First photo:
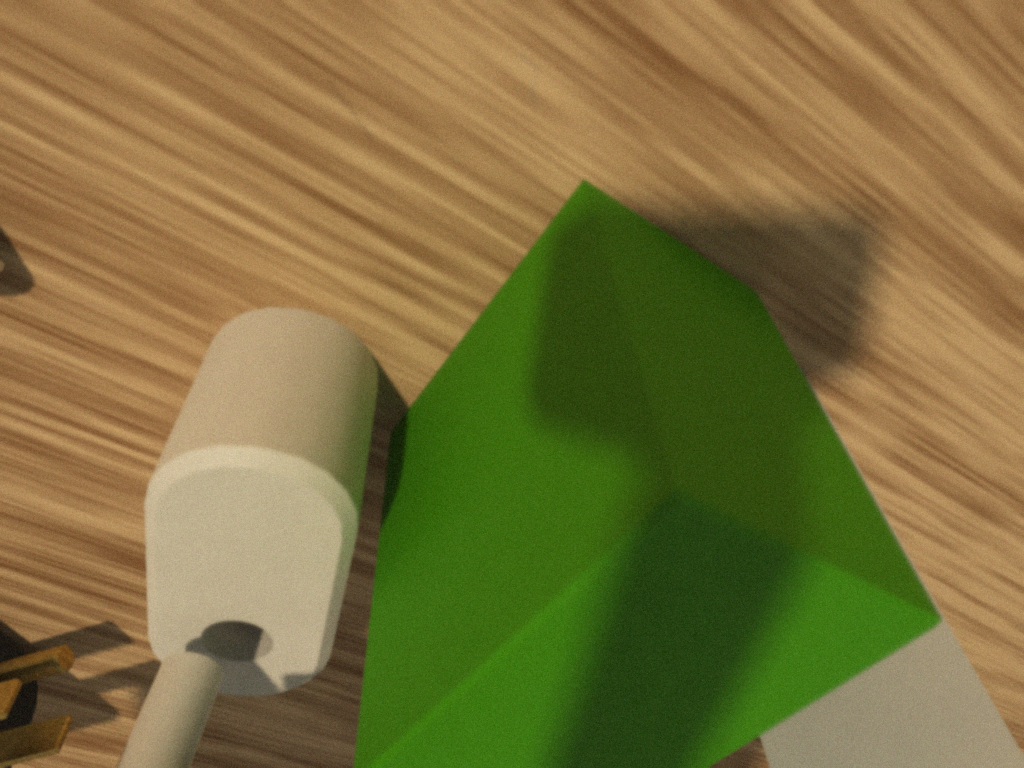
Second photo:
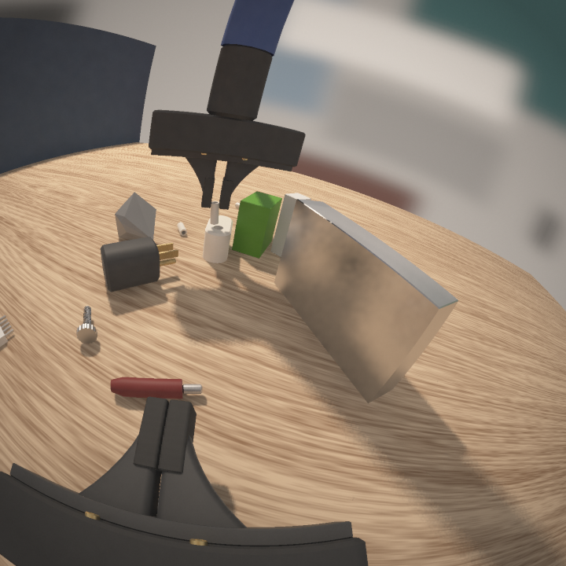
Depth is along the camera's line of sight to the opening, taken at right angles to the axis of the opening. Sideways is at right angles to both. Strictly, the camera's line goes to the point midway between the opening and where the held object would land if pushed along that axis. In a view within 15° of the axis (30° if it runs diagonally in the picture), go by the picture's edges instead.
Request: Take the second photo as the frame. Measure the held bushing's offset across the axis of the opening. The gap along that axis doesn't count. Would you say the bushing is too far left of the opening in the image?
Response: Yes

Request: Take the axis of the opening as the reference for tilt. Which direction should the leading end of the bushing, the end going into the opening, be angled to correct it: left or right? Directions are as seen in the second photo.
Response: left

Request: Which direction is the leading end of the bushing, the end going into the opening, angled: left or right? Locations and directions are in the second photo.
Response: right

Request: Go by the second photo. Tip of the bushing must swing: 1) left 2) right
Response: 1
